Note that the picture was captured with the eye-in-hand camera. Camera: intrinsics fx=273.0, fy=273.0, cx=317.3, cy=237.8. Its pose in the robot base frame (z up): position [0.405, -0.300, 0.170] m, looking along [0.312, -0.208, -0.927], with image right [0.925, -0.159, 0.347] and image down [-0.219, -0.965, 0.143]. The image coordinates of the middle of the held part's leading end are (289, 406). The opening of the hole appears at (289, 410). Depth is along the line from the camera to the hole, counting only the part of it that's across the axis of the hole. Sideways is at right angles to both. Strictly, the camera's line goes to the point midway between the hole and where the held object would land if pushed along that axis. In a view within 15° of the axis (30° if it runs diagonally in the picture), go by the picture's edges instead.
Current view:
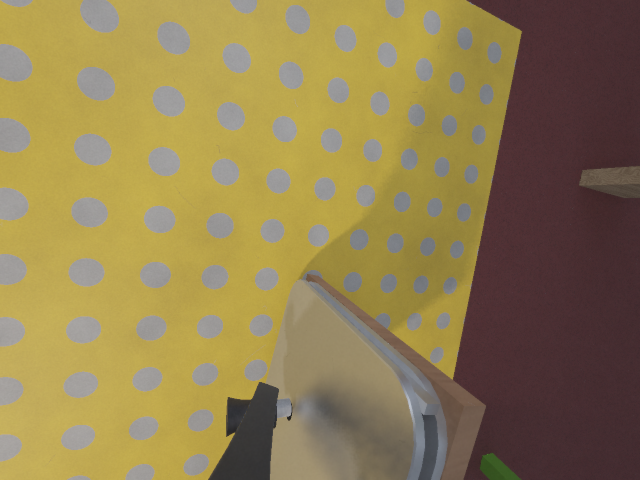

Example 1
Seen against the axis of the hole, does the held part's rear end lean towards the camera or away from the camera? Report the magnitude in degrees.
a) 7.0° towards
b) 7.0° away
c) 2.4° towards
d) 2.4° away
b

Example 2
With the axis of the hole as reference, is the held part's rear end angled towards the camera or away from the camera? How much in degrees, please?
Away, 7.0°

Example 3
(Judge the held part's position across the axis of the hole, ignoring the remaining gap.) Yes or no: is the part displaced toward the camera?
Yes

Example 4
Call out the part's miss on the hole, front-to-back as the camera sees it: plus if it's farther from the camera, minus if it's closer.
-5.9 mm

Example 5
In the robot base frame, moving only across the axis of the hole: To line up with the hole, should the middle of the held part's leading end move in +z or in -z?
-z

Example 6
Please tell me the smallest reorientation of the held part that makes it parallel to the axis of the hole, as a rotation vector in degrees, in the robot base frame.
[1, 1, -10]

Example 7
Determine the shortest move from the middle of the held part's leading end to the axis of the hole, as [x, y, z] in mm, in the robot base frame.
[-2.1, -4.4, -3.7]

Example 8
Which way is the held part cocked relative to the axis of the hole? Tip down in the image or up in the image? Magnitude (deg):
Up, 6.7°

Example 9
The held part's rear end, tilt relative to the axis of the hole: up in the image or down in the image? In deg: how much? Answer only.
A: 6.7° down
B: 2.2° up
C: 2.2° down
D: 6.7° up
A

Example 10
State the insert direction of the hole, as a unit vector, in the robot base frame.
[0.90, -0.43, 0.00]

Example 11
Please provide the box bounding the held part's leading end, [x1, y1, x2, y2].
[287, 398, 291, 416]

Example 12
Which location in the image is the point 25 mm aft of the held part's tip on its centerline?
(235, 415)

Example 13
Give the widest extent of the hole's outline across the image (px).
20 px

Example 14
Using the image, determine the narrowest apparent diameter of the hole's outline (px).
6 px

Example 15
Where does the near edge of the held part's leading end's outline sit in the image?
(291, 406)

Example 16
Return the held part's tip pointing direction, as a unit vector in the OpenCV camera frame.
[0.94, 0.06, 0.34]

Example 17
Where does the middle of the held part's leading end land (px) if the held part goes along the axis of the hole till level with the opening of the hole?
(293, 406)
